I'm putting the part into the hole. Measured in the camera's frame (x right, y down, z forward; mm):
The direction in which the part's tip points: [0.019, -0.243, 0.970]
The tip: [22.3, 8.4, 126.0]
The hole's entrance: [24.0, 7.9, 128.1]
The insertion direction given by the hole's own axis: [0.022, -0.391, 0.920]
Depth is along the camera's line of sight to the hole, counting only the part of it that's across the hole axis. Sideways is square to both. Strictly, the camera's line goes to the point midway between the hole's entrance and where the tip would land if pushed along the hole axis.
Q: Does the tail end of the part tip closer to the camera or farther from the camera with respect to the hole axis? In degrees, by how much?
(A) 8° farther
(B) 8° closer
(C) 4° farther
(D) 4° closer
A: B
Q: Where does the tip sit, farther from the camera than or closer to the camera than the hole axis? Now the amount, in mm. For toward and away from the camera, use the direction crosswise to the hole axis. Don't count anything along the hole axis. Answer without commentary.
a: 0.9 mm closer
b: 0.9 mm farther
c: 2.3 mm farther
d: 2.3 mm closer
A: a
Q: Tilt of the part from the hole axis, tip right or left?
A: left
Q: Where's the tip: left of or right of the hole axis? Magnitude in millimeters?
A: 1.5 mm left
